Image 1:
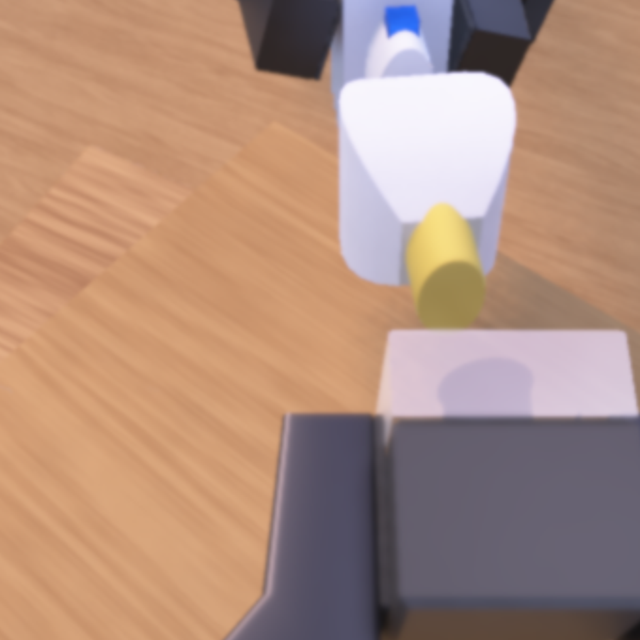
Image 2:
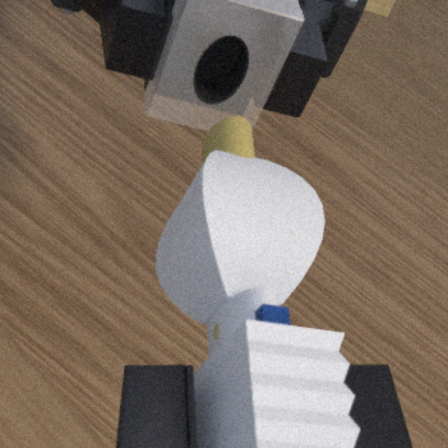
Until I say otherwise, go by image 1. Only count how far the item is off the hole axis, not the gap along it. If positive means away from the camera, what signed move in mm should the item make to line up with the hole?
-5.8 mm
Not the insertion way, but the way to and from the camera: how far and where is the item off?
5.8 mm too far from the camera
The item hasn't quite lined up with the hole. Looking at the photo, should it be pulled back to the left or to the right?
It should be pulled back to the right.
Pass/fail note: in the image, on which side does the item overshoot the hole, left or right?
Left
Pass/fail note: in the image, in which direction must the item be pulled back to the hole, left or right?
Right
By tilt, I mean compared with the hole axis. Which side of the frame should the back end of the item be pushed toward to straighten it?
Right
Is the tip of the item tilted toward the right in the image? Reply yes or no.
yes
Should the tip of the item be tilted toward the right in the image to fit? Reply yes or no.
no
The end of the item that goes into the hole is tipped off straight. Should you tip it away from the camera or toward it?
away
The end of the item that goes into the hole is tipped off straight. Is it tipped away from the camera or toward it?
toward
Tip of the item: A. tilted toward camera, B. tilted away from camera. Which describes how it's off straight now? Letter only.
A
